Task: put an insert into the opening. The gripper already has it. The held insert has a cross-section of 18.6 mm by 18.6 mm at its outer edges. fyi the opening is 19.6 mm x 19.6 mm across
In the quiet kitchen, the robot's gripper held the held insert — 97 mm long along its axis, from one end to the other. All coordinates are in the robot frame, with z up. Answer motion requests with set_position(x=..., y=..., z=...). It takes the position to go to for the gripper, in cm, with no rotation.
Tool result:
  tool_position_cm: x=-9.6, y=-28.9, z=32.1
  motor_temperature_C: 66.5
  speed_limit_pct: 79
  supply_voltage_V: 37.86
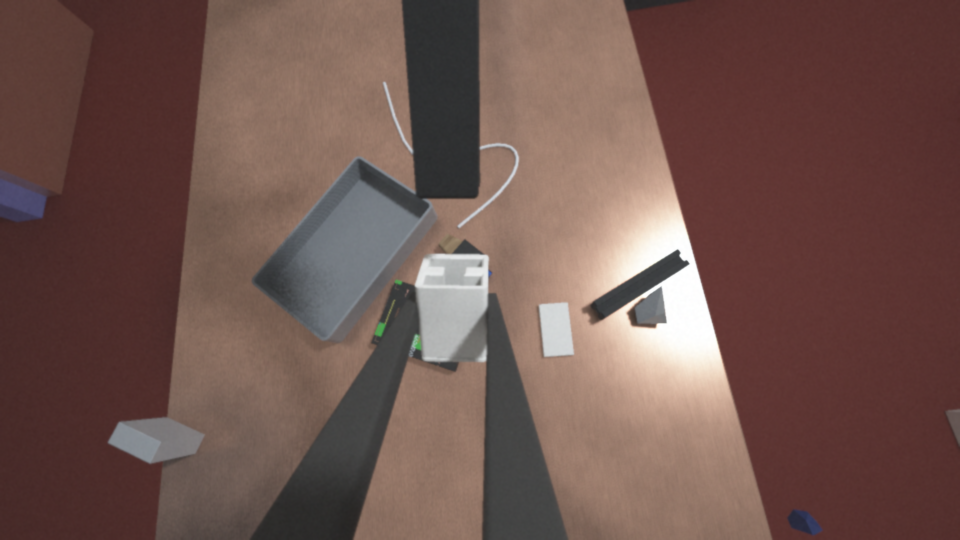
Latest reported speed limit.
79%
